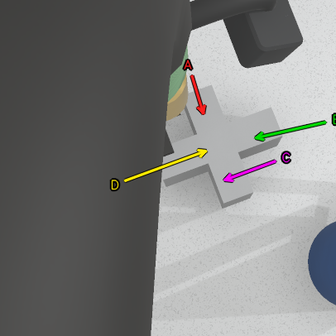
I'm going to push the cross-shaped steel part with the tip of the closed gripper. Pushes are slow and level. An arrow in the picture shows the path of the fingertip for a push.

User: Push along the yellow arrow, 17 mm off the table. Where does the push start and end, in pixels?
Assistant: From (125, 180) to (205, 151)

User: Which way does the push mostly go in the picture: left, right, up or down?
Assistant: right

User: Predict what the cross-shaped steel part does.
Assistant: It slides along with almost no turn.
